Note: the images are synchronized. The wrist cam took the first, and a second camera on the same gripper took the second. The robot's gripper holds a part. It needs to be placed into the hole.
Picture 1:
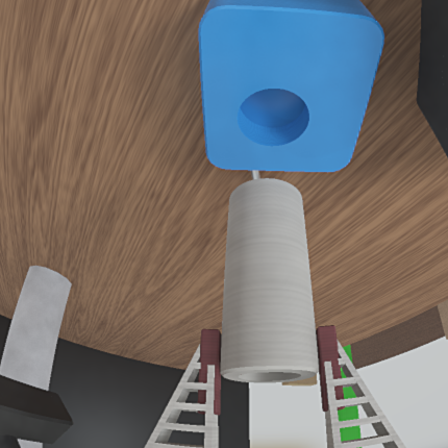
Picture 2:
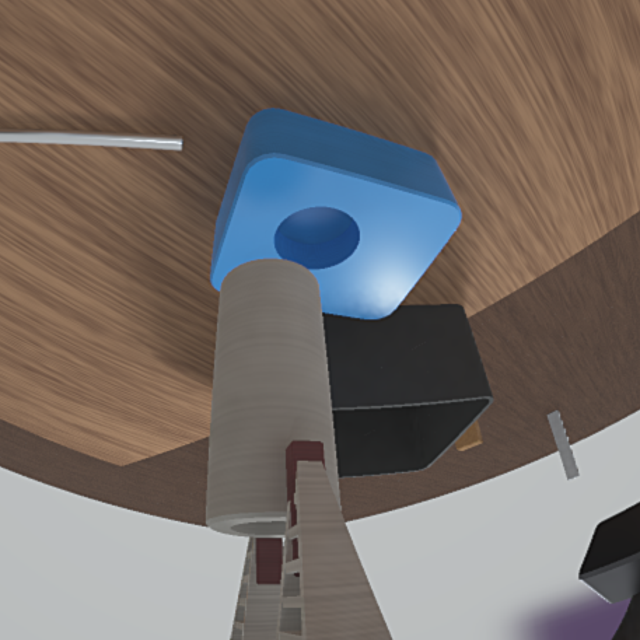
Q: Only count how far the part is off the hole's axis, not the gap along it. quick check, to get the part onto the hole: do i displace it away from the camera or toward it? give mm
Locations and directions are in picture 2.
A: away from the camera, 10.7 mm

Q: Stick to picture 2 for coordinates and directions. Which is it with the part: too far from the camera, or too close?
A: Too close to the camera, 10.7 mm.

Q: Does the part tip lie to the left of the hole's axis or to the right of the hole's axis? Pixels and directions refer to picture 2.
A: Left

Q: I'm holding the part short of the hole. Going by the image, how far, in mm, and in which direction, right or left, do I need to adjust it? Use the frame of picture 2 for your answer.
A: 18.4 mm, right
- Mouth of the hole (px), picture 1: [273, 119]
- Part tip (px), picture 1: [265, 203]
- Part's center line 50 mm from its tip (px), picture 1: [268, 308]
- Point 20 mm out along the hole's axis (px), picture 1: [274, 146]
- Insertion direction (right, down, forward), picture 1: [-0.03, -0.68, 0.73]
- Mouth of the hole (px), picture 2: [317, 240]
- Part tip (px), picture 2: [269, 292]
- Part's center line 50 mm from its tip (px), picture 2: [272, 435]
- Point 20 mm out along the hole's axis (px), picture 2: [321, 277]
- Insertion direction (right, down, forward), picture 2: [-0.04, -0.67, 0.74]
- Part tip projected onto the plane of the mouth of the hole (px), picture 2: [269, 223]
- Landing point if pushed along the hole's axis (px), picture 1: [264, 151]

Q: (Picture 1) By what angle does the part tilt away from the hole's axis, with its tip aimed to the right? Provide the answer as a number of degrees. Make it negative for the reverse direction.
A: 0

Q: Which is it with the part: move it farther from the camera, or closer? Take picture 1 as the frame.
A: Move it closer to the camera, 20.8 mm.

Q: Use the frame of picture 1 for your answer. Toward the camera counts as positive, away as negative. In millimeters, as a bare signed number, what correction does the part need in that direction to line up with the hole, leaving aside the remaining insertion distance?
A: 20.8
